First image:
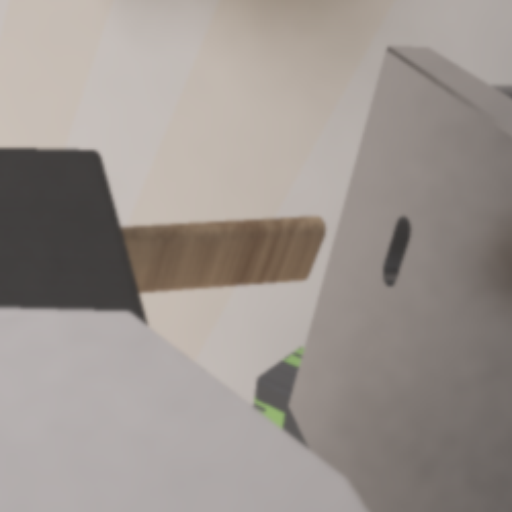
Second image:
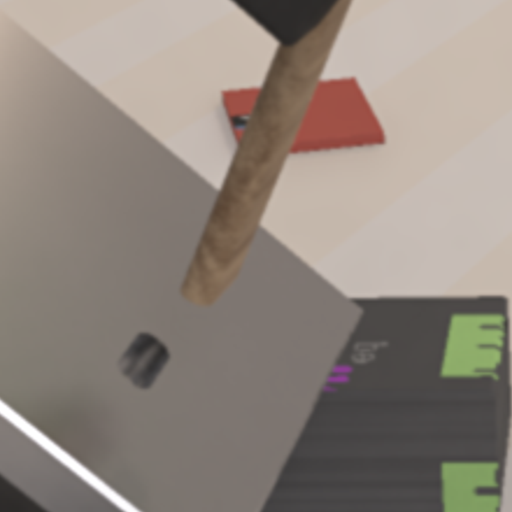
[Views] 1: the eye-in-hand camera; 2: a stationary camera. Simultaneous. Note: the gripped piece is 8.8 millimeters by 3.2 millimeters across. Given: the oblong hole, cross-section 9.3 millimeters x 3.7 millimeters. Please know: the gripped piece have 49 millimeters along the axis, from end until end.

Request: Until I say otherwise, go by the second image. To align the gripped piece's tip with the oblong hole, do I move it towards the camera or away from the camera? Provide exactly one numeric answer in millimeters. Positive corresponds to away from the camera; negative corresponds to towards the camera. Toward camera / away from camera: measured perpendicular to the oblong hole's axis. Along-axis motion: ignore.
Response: 0.1

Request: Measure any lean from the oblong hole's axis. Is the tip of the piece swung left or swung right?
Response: It's swung right.

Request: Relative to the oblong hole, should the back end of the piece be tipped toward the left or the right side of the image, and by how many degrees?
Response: Toward the right side, 16 degrees

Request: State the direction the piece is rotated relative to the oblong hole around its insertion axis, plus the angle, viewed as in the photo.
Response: clockwise, 5°

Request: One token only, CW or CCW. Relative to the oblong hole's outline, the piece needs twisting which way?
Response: CCW
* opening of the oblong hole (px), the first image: (396, 251)
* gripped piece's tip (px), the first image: (309, 248)
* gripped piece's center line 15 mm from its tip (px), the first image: (197, 256)
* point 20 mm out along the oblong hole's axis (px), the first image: (227, 246)
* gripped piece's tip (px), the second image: (209, 282)
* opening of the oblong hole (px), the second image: (144, 360)
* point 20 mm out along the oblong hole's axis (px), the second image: (275, 207)
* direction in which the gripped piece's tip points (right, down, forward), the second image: [-0.38, 0.76, 0.53]
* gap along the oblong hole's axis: 10.4 mm
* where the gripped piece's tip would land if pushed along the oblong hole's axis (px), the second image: (142, 359)
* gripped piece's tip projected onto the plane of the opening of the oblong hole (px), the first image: (396, 251)

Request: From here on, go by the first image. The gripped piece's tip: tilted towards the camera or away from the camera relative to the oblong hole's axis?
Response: away

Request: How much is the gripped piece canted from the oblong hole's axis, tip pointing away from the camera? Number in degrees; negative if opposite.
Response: 15
